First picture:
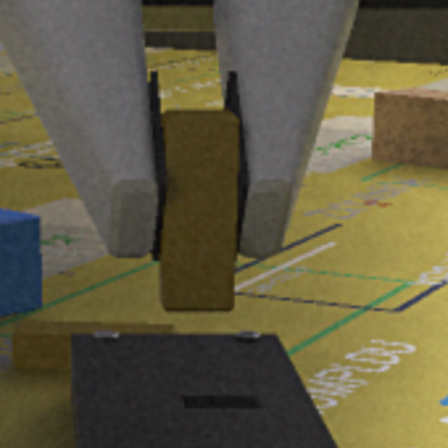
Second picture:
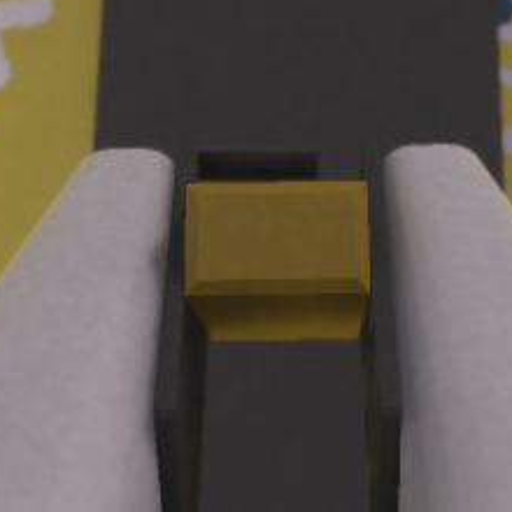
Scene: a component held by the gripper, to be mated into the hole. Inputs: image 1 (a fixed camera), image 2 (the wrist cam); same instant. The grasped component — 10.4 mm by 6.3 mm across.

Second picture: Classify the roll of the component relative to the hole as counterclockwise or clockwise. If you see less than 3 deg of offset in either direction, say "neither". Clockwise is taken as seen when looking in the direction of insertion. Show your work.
Across its bottom, its midline runs from (223, 296) to (345, 295)
Matched to the hole, that would run from (224, 294) to (345, 297)
So it's rolled about 2° counterclockwise
=> neither
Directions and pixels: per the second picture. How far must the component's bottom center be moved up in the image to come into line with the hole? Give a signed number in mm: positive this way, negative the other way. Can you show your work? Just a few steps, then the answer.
Bottom at (284, 295), hole at (251, 190)
Gap along the axis ≈ 11.5 mm
Pushed straight in, it lands at (287, 312)
Its miss has a component of 122.6 px down in the image
Scale that way ≈ 12.46 px/mm
Offset = 122.6 / 12.46 = 9.8 mm
=> 9.8
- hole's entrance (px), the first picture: (221, 402)
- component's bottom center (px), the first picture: (196, 308)
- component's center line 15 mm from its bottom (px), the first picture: (198, 207)
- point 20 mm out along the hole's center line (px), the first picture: (224, 265)
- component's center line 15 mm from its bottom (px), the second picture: (281, 268)
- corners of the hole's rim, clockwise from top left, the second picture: (187, 148), (318, 150), (317, 232), (184, 230)
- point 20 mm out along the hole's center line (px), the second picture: (241, 139)
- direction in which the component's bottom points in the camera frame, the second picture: [0.03, 0.37, 0.93]
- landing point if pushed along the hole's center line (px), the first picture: (194, 384)
